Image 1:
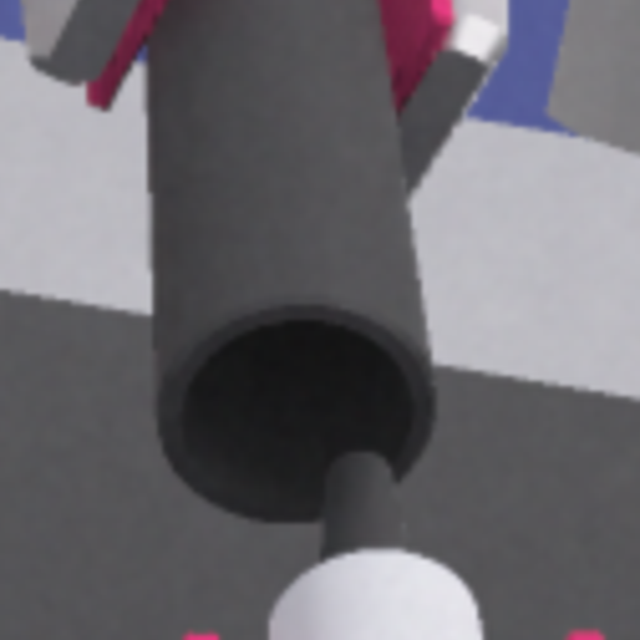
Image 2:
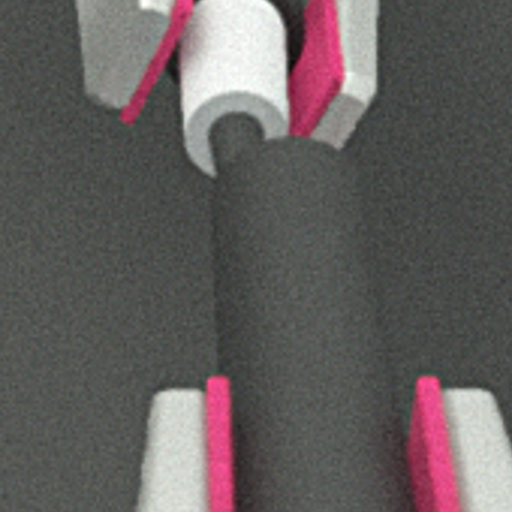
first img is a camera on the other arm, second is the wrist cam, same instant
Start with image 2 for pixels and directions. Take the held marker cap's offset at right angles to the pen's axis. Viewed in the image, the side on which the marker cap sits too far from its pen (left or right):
Right
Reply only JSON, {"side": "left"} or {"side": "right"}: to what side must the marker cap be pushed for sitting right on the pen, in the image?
{"side": "left"}
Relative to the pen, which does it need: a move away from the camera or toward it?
away
